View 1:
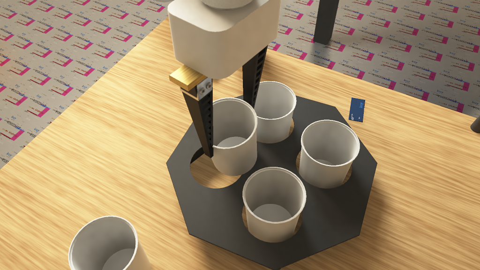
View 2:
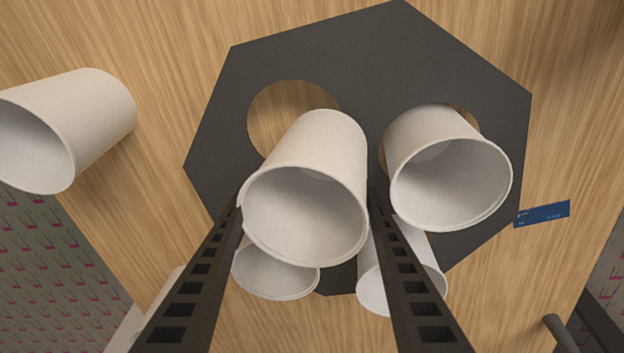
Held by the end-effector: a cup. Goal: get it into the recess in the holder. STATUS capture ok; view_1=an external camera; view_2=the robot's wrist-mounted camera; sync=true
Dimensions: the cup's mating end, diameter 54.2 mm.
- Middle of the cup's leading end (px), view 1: (234, 155)
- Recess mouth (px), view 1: (217, 164)
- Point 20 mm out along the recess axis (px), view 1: (216, 154)
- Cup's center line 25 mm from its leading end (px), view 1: (232, 145)
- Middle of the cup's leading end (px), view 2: (326, 147)
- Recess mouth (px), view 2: (295, 129)
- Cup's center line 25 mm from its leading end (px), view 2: (319, 166)
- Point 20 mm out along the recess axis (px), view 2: (291, 143)
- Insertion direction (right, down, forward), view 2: [0.07, -0.54, 0.84]
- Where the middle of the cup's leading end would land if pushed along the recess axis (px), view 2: (326, 145)
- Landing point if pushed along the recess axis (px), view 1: (234, 157)

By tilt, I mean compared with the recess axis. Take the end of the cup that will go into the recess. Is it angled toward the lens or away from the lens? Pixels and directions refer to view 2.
Toward the lens

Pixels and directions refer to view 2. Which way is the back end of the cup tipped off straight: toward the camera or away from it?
The back end is tipped away from the camera.

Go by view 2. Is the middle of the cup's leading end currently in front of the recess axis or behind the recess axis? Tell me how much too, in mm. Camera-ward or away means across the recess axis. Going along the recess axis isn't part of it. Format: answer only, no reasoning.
7.3 mm behind

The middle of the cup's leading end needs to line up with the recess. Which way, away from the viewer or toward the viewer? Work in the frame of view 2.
Toward

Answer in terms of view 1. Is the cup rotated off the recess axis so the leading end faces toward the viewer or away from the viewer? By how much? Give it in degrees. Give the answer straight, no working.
6° away

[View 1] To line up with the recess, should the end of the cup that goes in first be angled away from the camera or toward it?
toward
